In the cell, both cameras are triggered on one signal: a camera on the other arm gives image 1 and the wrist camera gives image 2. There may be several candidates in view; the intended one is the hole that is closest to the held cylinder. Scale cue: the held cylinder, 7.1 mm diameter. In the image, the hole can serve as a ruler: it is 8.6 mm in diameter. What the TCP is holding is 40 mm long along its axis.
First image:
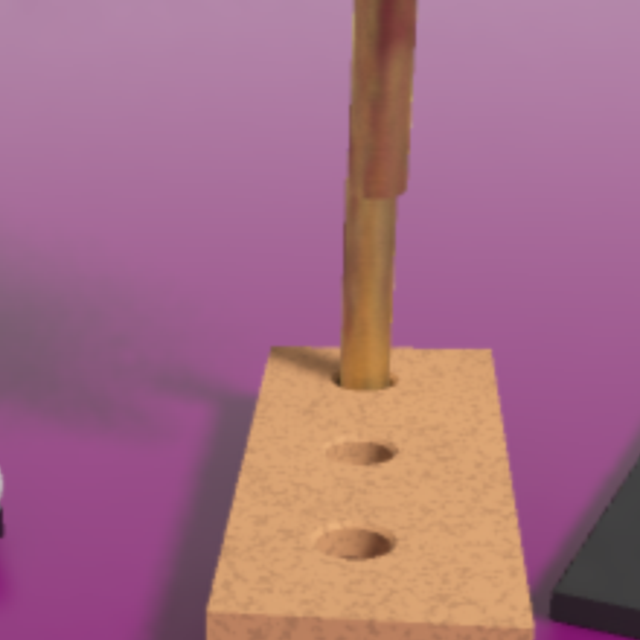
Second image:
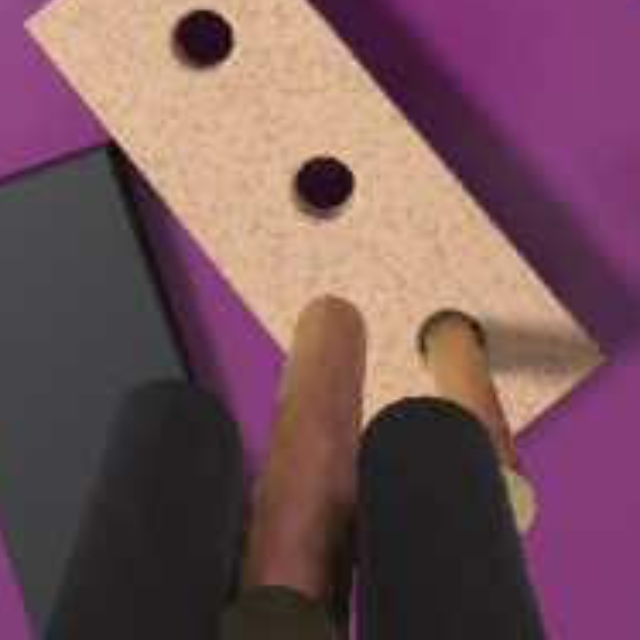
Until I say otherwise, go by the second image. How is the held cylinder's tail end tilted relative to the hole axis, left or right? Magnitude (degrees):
5° left
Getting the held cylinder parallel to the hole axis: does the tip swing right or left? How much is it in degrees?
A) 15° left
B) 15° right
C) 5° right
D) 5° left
D
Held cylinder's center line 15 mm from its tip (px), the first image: (382, 62)
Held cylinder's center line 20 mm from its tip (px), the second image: (313, 446)
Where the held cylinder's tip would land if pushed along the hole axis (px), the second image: (325, 200)
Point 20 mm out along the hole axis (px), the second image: (328, 255)
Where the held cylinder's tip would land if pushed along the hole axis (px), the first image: (367, 446)
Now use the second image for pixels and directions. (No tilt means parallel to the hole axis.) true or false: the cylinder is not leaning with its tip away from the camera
false
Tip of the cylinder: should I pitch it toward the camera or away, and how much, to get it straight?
Toward, 6°
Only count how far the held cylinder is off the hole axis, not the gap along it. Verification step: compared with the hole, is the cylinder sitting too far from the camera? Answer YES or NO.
YES
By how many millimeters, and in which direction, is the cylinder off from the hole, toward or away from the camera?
1 mm away from the camera
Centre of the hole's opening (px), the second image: (325, 189)
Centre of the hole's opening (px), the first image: (359, 449)
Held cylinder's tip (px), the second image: (331, 333)
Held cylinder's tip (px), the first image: (377, 188)
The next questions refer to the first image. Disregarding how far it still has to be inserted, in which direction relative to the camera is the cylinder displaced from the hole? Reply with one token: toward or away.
away
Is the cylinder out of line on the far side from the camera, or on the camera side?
On the far side from the camera, 1 mm.
